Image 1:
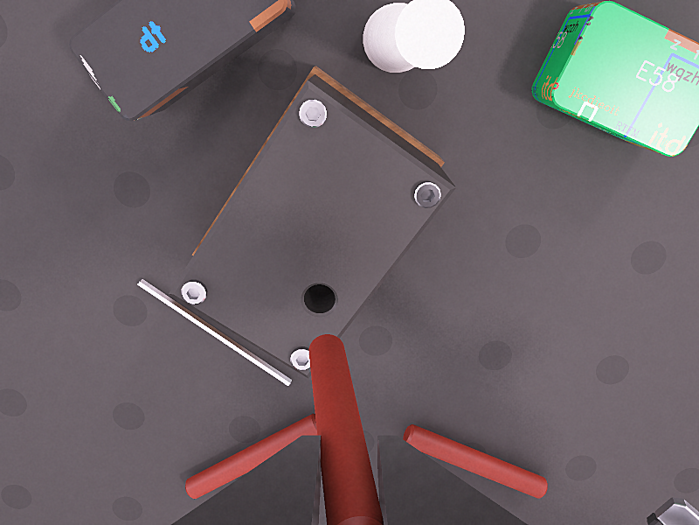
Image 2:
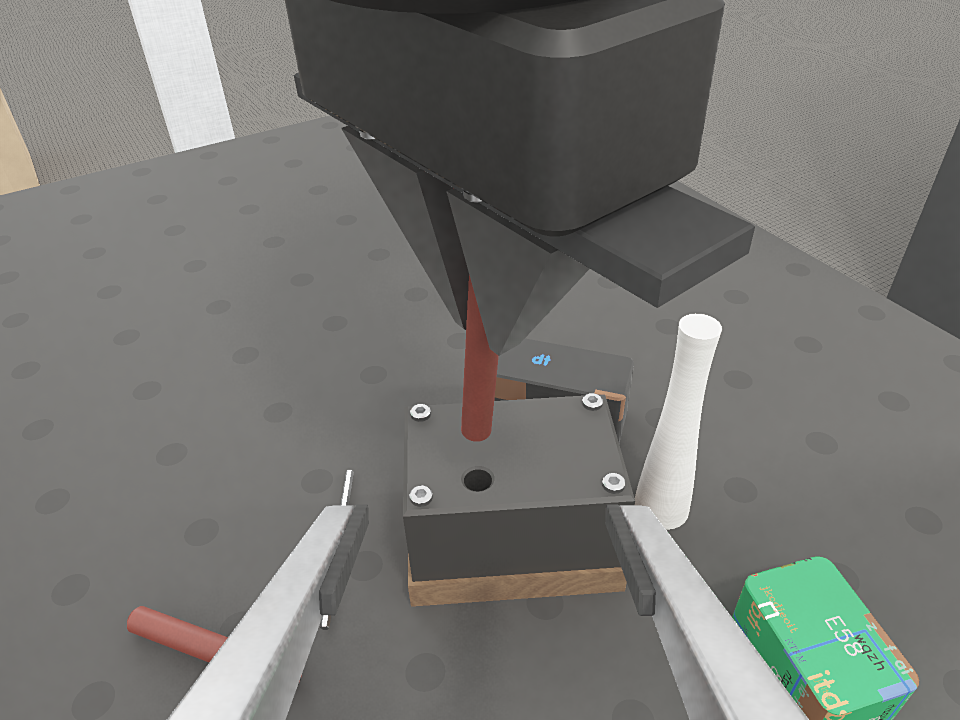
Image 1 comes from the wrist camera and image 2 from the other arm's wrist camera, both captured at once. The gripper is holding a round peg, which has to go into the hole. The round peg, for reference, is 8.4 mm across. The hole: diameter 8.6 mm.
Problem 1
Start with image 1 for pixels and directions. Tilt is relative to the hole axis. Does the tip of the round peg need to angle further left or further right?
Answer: Further right

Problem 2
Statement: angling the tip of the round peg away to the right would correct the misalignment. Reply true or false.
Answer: true

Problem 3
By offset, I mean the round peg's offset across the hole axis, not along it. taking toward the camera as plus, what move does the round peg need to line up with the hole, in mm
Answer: +1.8 mm

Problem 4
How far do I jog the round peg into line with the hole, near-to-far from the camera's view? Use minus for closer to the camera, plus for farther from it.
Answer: -1.8 mm

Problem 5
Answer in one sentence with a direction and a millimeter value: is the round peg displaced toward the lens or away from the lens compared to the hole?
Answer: It is displaced 1.8 mm away from the lens.

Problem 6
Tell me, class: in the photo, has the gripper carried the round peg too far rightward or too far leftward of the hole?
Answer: It has carried it too far rightward.
